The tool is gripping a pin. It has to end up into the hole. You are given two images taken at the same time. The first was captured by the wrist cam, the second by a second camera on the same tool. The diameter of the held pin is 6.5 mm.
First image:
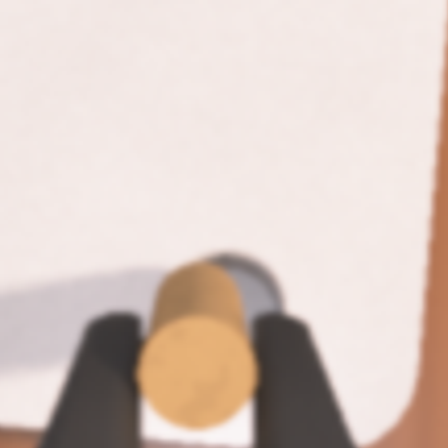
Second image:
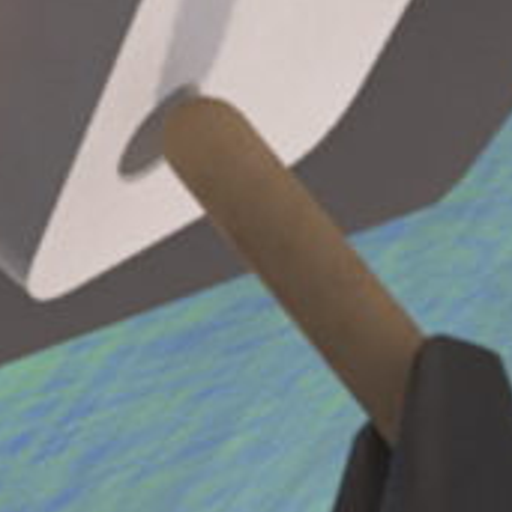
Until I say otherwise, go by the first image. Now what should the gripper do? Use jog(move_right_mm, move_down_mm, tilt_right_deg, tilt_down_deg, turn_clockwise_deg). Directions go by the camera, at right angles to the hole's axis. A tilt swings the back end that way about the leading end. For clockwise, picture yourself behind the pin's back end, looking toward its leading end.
jog(2.1, 0.7, -1, -12, 0)
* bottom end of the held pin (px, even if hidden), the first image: (197,299)
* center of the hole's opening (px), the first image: (225,309)
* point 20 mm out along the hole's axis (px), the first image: (224,280)
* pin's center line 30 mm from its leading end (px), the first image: (197,360)
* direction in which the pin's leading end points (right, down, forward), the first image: [0.01, -0.17, 0.98]
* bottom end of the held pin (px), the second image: (181,110)
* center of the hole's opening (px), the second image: (163,132)
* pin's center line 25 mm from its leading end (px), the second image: (394,373)
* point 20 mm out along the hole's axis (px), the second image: (370,312)
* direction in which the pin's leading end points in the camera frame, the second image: [-0.61, -0.76, 0.22]
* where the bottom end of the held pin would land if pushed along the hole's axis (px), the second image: (178,107)
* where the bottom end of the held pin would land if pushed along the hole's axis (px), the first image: (197,300)
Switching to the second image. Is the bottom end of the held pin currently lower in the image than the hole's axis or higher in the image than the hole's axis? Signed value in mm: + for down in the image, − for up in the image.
-2
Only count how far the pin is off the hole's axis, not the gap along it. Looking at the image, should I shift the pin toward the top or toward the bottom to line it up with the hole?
Shift it toward the bottom of the image.
